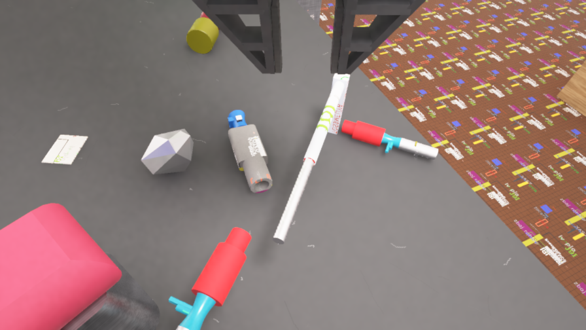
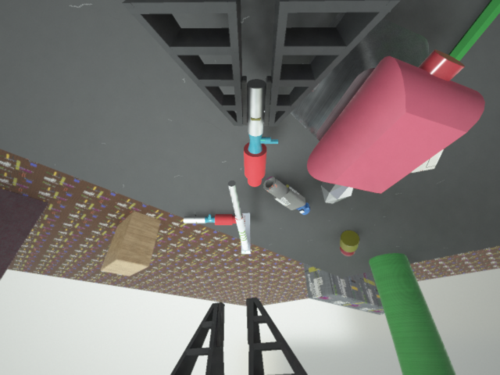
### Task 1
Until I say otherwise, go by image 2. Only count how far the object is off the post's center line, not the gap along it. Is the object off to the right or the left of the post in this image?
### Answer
The right
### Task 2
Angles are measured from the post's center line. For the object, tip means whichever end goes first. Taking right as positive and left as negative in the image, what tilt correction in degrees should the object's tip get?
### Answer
4°
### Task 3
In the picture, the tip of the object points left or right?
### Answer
left
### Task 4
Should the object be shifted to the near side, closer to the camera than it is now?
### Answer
No
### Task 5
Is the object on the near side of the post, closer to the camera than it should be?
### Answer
Yes
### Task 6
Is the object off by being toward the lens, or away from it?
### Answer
Toward the lens, 3.1 mm.
